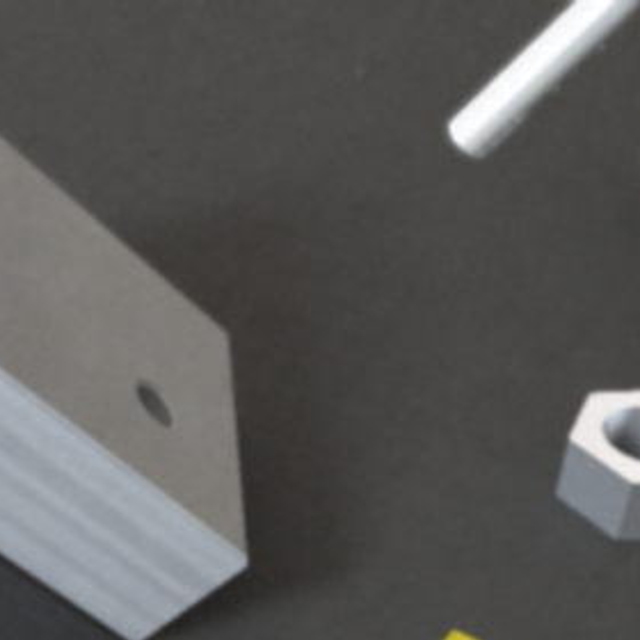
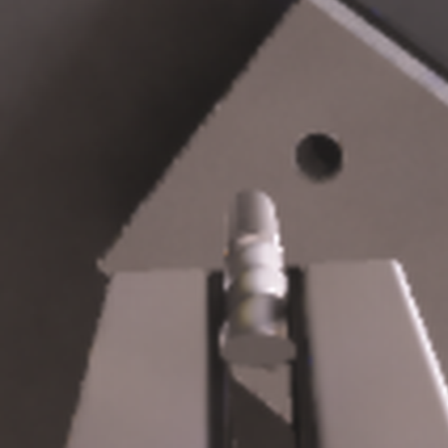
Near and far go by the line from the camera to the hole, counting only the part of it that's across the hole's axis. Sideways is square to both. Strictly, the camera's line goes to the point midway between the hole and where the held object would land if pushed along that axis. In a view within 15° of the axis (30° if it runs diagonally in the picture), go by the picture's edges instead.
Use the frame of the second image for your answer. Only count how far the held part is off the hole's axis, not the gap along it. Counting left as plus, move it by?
-1 mm
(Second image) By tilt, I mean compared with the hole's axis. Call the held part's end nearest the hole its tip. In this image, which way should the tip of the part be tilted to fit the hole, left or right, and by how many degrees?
Right, 10 degrees
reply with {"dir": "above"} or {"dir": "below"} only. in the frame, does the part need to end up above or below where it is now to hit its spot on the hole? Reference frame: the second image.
{"dir": "above"}
